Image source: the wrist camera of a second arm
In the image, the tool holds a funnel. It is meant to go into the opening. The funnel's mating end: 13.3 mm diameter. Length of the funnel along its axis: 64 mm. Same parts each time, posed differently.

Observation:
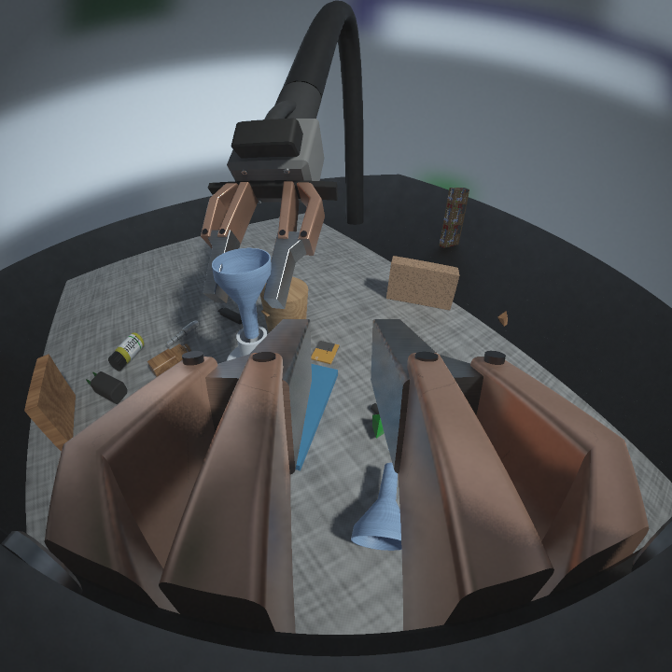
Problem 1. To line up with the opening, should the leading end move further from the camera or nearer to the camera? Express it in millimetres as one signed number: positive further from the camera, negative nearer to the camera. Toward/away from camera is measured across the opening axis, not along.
3
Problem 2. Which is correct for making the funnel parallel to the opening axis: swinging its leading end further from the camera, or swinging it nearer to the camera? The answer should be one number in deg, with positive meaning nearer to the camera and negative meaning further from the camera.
0
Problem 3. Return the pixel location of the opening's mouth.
[251, 334]
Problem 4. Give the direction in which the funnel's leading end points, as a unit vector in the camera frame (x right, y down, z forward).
[-0.04, 0.77, 0.64]
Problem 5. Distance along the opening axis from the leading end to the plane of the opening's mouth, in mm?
2 mm

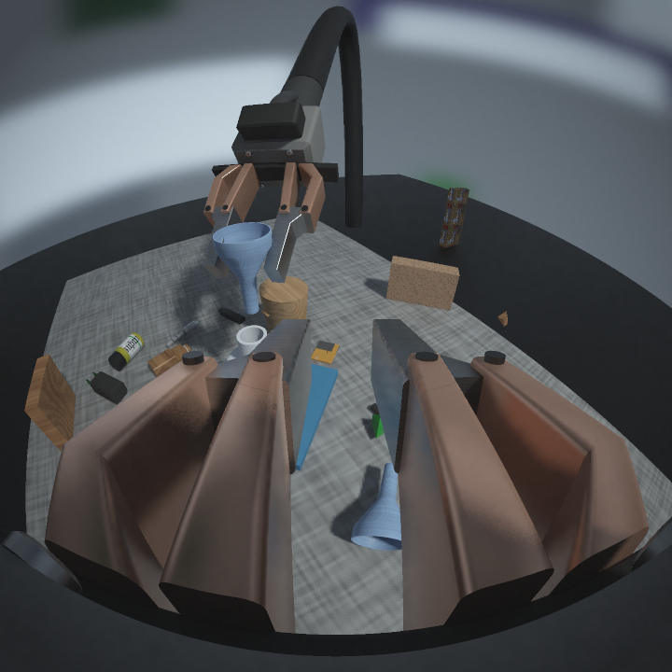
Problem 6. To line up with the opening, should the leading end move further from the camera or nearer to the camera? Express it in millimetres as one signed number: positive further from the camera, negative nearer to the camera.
-6
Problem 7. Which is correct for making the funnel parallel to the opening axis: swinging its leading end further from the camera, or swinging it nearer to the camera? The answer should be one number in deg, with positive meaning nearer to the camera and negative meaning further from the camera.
0
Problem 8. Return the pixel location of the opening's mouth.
[251, 334]
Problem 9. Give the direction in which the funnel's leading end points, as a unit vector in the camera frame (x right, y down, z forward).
[-0.03, 0.77, 0.64]
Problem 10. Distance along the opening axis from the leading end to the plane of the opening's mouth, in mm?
19 mm

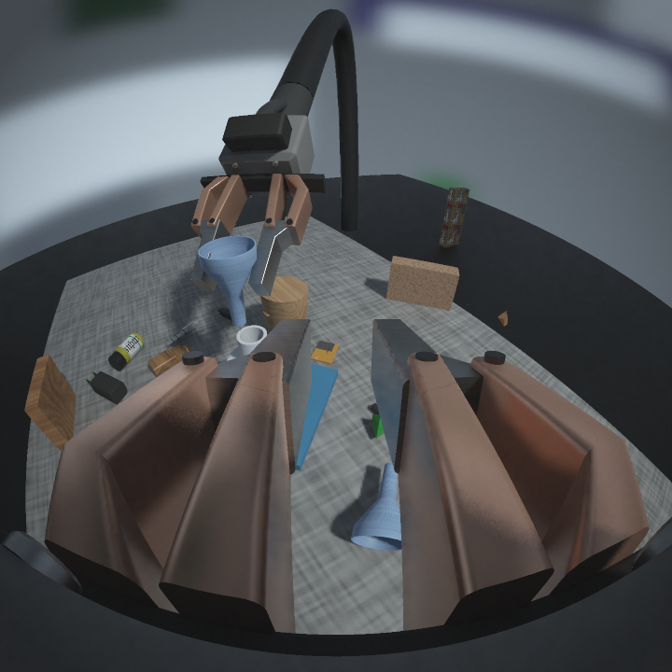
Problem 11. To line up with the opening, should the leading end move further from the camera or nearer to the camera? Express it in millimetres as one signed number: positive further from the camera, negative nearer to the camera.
-5
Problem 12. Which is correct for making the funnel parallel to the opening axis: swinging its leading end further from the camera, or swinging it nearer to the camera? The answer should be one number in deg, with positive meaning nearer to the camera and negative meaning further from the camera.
0
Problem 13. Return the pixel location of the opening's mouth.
[251, 334]
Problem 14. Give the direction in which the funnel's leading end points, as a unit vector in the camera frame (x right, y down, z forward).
[-0.03, 0.77, 0.63]
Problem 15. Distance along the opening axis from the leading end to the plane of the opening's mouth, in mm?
10 mm

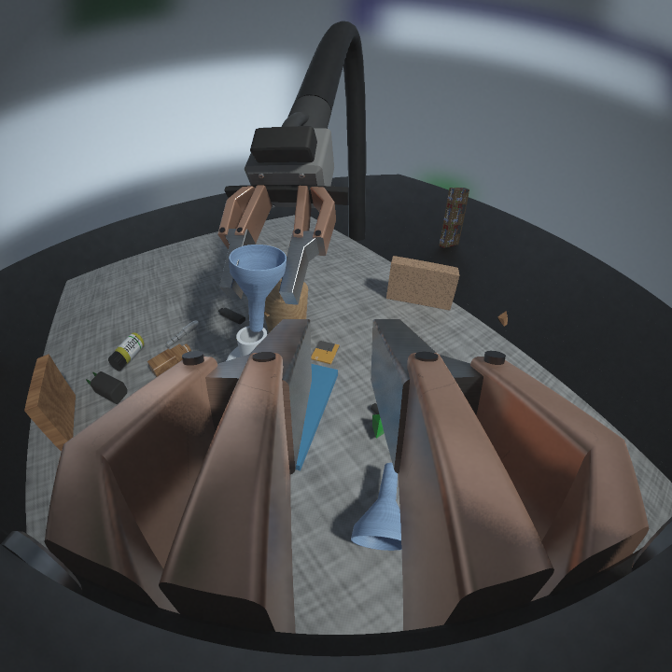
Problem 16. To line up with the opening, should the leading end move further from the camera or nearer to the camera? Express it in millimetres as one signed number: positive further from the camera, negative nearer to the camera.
-7
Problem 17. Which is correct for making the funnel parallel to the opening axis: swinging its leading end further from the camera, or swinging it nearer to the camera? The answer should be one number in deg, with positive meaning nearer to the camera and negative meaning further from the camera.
3
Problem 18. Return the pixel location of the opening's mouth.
[251, 334]
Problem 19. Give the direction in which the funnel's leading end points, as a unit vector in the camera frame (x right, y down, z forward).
[-0.16, 0.75, 0.64]
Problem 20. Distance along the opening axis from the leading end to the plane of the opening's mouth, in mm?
1 mm

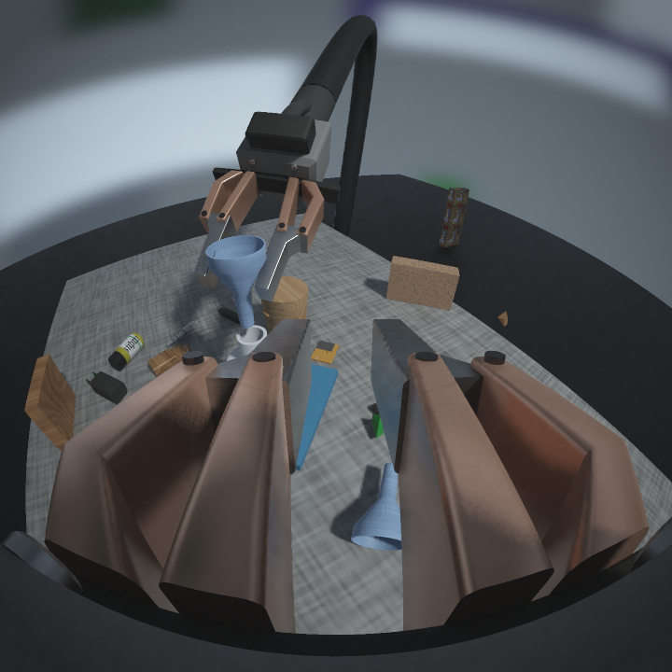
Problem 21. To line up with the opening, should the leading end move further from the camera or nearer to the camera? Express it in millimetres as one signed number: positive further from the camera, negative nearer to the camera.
1
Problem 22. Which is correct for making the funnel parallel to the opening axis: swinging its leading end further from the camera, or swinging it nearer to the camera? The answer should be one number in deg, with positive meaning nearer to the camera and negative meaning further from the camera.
0
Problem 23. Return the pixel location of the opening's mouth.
[251, 334]
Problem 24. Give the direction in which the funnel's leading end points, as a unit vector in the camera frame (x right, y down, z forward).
[-0.03, 0.77, 0.63]
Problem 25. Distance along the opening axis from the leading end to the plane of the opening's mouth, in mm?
12 mm

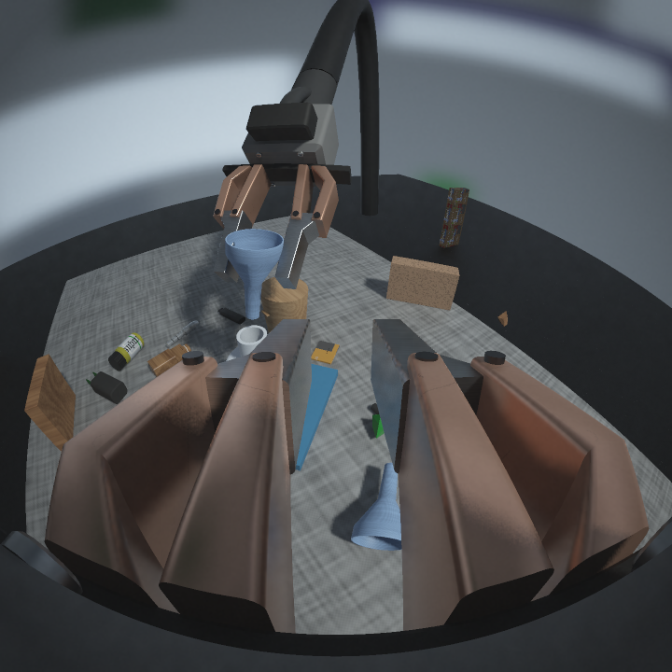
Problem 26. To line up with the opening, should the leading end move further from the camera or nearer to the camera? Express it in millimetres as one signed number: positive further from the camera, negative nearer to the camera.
-7
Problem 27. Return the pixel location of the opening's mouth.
[251, 334]
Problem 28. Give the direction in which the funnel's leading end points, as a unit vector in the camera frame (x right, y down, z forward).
[-0.16, 0.77, 0.61]
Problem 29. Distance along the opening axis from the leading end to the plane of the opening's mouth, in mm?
13 mm

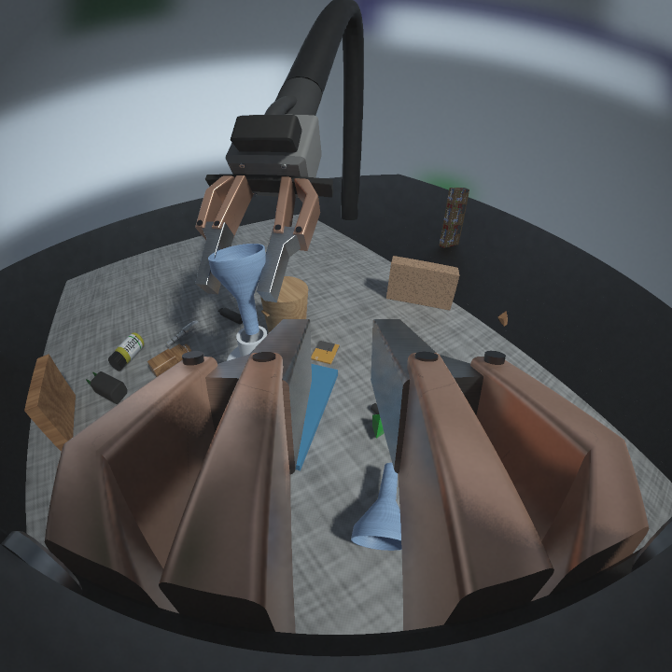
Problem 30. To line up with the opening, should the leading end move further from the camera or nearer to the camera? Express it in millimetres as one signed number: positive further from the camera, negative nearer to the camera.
3
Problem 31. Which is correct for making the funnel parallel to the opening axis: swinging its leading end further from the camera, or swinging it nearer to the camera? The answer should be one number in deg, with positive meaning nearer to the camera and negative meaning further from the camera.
-9
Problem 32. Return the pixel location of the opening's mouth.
[251, 334]
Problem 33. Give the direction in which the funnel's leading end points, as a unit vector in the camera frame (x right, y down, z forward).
[0.06, 0.85, 0.53]
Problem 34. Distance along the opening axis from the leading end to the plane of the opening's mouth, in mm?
5 mm

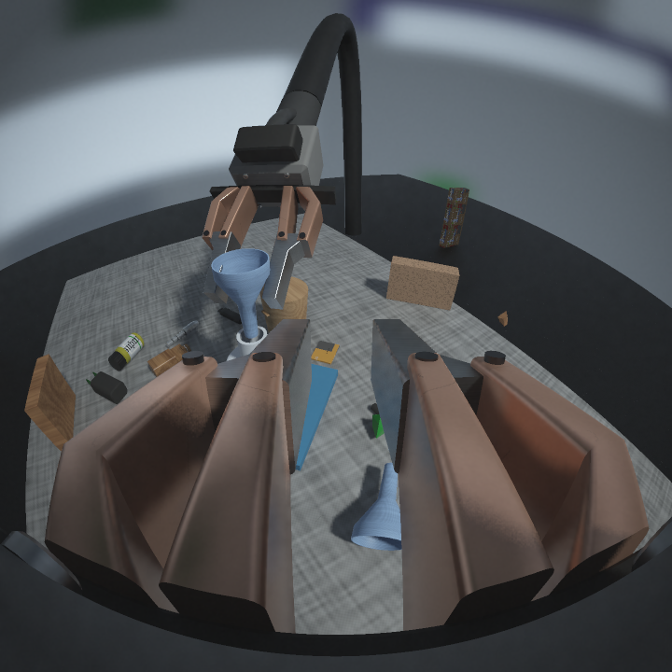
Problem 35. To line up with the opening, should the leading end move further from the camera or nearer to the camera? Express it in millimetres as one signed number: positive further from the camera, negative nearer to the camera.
0
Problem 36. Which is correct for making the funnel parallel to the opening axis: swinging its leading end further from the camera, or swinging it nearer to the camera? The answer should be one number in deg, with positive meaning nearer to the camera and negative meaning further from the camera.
0
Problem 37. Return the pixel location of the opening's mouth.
[251, 334]
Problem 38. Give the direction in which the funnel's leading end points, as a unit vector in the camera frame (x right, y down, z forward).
[-0.03, 0.77, 0.63]
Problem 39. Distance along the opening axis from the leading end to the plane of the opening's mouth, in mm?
1 mm
